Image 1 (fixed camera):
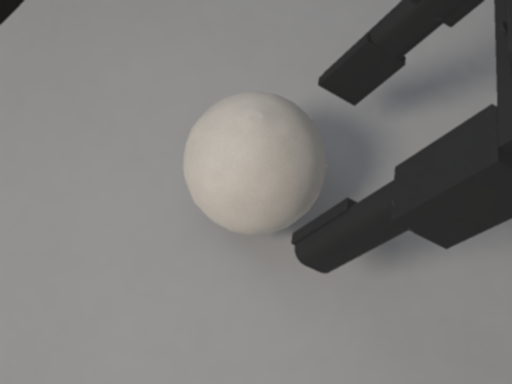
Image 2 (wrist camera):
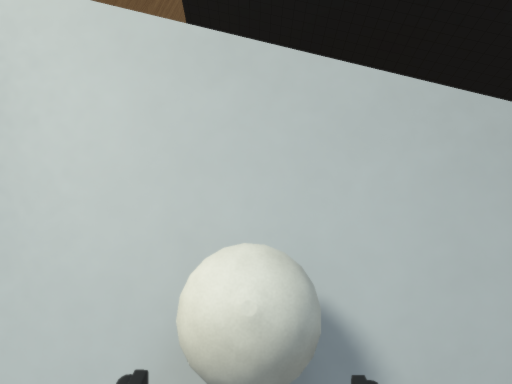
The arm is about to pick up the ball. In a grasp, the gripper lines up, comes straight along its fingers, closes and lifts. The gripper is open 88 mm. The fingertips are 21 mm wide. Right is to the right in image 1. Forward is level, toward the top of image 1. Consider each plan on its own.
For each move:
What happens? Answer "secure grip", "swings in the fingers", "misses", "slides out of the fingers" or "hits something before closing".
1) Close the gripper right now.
slides out of the fingers
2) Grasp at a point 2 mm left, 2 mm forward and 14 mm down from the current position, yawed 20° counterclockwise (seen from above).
slides out of the fingers
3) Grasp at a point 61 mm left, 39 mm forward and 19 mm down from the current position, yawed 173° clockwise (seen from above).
hits something before closing
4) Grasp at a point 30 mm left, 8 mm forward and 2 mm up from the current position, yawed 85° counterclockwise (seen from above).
secure grip
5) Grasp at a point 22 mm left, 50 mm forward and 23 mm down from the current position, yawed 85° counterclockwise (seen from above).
misses
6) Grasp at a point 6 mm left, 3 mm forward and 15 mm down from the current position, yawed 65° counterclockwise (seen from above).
hits something before closing
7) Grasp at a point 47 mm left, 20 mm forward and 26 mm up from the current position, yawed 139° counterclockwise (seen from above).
misses
